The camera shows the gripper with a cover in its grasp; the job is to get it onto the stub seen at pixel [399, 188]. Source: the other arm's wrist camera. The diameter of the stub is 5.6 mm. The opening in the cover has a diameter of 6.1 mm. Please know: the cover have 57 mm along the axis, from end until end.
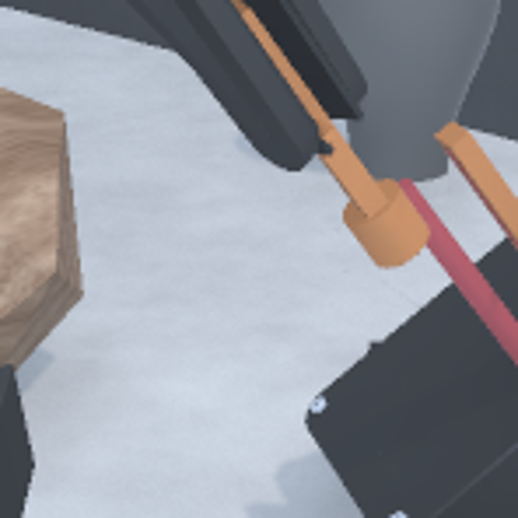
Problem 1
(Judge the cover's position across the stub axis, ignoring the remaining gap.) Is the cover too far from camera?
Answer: No
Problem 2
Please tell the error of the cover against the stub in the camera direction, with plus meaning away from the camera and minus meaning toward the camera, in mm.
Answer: -21 mm
